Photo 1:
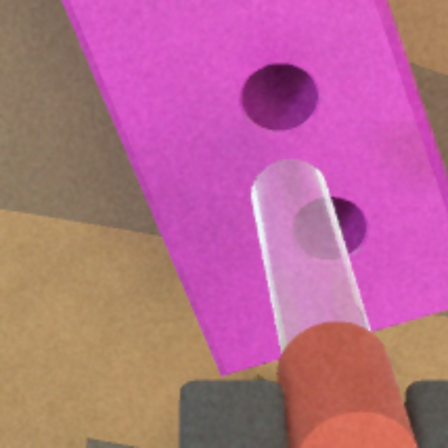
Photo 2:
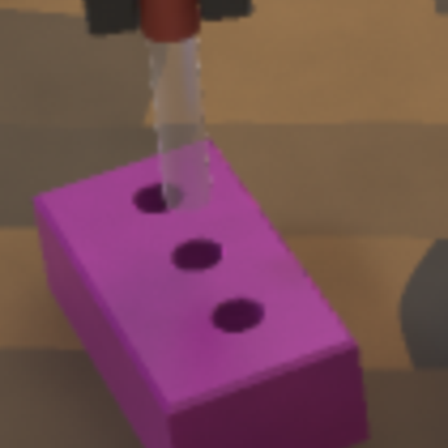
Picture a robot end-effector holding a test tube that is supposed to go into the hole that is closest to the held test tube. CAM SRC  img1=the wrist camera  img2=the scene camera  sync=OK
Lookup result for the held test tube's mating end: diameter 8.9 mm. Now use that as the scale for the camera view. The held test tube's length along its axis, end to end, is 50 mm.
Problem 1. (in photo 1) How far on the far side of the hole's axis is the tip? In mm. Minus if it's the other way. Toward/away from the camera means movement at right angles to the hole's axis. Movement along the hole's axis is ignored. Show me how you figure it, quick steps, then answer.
Photo 1: tip at (288, 190), hole at (280, 98)
Photo 2: tip at (188, 201), hole at (197, 254)
Let g be the gap along the axis, d the offset away from photo 1's camera, and s the offset to the right in photo 1
s ≈ -0.4 mm
In photo 1 it looks 10.5 mm out along the axis: 0.51 g + 0.86 d = 10.5
In photo 2 it looks 10.0 mm out along the axis: 0.79 g - 0.61 d + 0.05 s = 10.0
Solving: g = 15.2 mm, d = 3.2 mm
=> 3.2
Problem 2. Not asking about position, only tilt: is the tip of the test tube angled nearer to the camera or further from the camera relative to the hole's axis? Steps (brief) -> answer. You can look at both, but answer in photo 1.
If it were straight, the test tube would be seen about 34° from end-on
It's seen about 28° from end-on
Its rear end leans 34 - 28 = 6° nearer to the camera, so its tip points further from the camera
=> Further
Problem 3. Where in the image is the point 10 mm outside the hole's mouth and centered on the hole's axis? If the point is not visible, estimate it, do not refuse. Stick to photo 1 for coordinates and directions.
(285, 142)
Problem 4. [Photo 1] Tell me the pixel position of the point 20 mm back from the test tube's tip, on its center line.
(311, 281)
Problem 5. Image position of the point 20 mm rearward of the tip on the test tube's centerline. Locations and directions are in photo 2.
(179, 106)
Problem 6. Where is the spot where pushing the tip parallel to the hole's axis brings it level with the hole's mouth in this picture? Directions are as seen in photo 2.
(197, 265)
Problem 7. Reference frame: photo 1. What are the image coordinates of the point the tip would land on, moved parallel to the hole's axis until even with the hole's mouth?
(279, 121)
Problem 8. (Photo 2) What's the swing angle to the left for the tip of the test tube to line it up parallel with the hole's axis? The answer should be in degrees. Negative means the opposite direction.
-3
